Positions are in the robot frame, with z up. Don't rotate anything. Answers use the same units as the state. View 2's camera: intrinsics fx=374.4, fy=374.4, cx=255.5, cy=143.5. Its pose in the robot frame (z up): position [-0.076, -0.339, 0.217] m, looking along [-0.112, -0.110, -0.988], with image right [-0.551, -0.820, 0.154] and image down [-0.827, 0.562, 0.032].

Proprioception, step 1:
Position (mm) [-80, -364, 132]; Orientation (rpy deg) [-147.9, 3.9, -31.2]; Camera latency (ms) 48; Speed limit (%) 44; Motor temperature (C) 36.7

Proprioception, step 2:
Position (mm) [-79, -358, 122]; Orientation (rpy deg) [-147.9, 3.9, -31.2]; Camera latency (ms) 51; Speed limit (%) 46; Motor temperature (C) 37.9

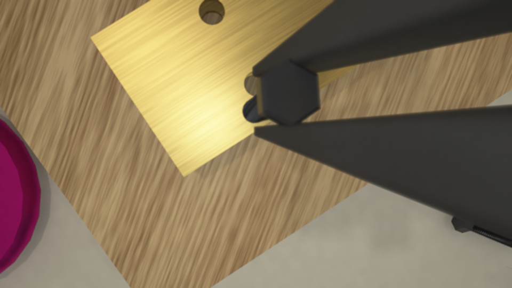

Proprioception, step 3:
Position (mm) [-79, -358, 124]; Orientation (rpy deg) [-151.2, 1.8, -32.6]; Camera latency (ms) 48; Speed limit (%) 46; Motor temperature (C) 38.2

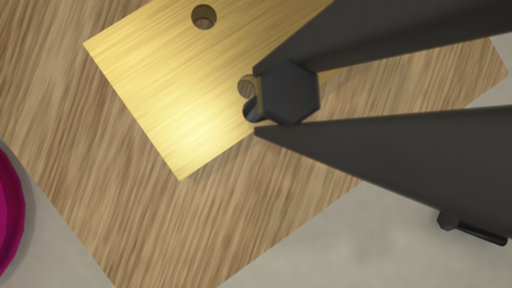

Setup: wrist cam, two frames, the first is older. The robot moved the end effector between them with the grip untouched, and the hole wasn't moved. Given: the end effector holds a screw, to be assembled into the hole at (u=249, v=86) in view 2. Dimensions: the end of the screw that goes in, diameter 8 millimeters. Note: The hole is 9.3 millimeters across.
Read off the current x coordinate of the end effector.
-79 mm

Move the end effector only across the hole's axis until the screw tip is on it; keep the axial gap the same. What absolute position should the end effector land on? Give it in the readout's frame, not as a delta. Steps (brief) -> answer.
Now at [-79, -358, 124]
Move by [8, -6, 0]
x: -79 + 8 = -71
y: -358 - 6 = -364
z: 124 + 0 = 124
Final answer: [-71, -364, 124]

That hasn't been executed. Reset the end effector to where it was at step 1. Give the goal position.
[-80, -364, 132]

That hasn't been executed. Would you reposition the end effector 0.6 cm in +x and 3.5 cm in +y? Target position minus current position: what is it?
[6, 35, 0]
